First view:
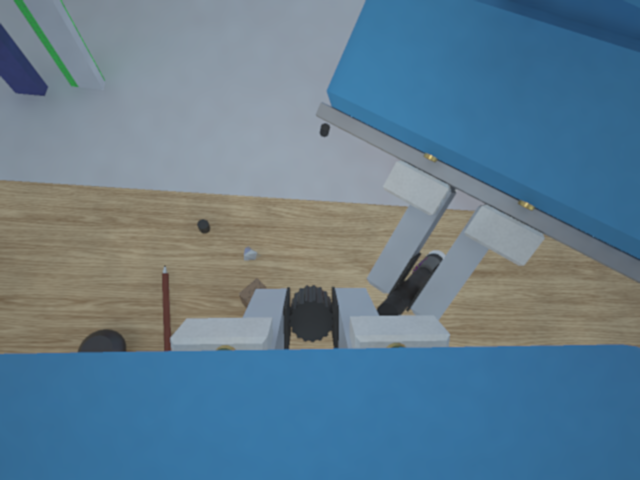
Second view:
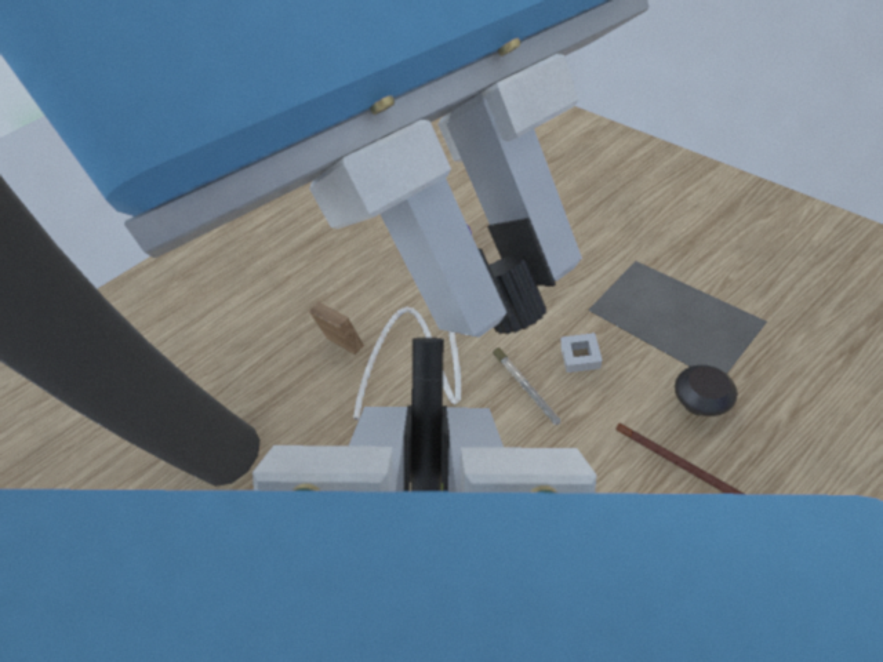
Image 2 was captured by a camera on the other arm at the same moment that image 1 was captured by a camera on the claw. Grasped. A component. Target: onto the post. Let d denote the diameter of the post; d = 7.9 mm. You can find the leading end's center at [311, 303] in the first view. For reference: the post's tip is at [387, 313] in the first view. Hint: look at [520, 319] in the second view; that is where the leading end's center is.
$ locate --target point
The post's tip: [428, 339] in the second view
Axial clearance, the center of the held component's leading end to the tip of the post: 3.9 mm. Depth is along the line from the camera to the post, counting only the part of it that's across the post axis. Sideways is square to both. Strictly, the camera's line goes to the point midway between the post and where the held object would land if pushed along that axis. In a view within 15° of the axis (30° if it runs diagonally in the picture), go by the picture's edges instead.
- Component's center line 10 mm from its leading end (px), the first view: [311, 314]
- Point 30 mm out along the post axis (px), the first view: [354, 350]
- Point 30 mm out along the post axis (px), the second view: [429, 213]
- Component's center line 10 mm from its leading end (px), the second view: [506, 287]
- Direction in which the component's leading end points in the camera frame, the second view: [0.43, 0.83, 0.34]
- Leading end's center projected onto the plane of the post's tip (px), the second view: [519, 333]
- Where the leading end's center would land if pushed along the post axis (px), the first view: [316, 300]
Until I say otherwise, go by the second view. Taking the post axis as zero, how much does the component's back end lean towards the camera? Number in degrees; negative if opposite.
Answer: 16
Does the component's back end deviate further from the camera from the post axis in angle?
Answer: No
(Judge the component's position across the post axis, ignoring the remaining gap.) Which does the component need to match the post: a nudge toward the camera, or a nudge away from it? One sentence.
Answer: It needs a nudge toward the camera.
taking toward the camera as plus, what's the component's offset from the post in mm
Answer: -15 mm
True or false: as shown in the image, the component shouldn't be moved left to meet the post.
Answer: False
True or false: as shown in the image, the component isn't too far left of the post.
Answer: True
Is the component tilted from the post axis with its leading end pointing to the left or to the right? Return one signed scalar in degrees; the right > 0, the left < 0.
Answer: 26
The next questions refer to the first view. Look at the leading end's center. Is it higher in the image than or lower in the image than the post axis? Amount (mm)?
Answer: 20 mm higher
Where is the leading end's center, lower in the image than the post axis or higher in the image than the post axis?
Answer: Higher
